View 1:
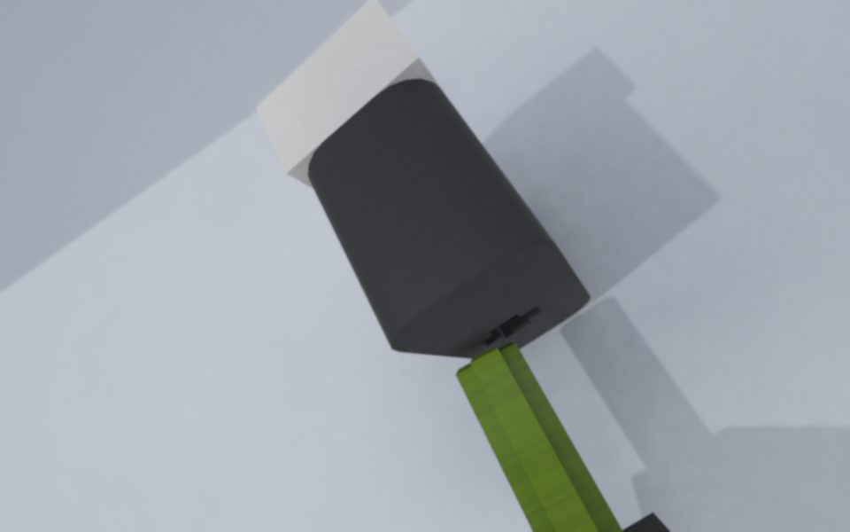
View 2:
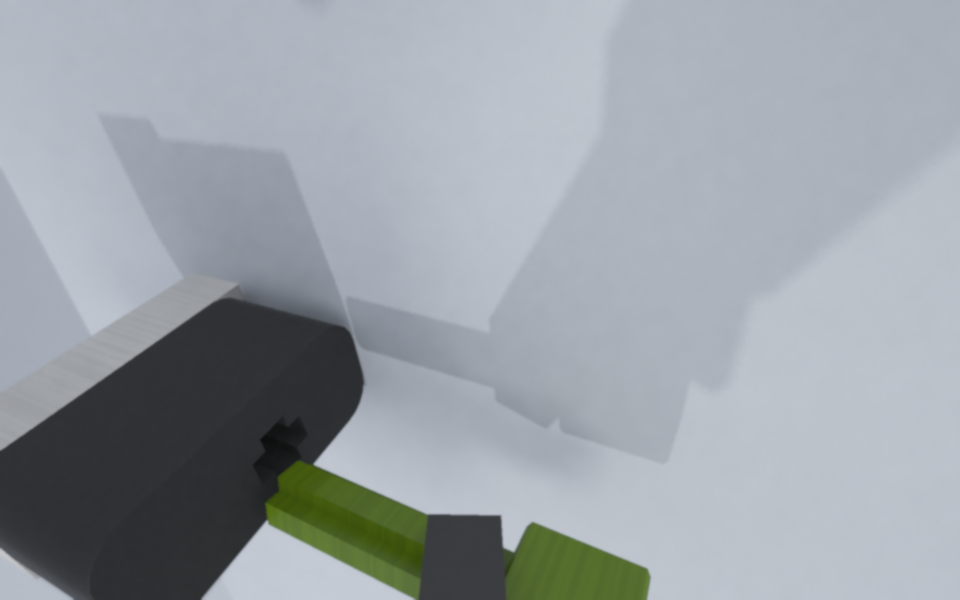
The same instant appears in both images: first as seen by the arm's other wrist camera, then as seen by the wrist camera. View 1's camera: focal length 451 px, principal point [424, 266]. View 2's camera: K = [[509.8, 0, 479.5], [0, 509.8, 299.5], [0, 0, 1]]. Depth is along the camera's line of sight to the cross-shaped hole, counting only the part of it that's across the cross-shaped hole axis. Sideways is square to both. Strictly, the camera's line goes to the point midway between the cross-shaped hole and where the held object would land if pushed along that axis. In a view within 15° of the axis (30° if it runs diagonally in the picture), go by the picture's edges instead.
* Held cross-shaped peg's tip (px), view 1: [484, 357]
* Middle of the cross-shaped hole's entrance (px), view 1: [511, 327]
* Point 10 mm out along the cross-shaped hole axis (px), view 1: [532, 361]
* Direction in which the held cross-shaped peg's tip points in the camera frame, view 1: [-0.42, -0.81, 0.41]
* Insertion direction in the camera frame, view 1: [-0.45, -0.79, 0.41]
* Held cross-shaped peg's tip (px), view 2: [287, 491]
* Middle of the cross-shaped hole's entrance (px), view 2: [281, 449]
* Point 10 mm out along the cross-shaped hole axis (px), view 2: [311, 460]
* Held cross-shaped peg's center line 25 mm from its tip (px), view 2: [364, 527]
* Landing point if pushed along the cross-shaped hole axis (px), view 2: [276, 486]
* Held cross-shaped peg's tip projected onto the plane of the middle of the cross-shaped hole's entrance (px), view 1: [476, 343]
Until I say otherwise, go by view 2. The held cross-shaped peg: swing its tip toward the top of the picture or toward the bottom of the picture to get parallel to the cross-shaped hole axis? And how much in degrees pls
1.5° down
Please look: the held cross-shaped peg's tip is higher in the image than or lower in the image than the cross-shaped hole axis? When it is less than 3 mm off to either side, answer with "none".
Lower
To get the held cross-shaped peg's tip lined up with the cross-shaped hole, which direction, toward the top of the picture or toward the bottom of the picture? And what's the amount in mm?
9.0 mm up
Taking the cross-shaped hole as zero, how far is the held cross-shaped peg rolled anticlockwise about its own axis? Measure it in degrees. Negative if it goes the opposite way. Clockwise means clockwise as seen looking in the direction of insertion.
-14.6
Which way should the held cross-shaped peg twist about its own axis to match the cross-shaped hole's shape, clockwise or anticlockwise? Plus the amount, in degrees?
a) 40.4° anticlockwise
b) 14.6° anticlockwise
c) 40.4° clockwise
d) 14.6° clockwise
b
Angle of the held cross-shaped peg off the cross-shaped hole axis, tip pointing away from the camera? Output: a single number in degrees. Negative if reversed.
-1.6
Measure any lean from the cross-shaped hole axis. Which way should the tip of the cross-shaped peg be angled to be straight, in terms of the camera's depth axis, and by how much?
Away from the camera, 1.6°
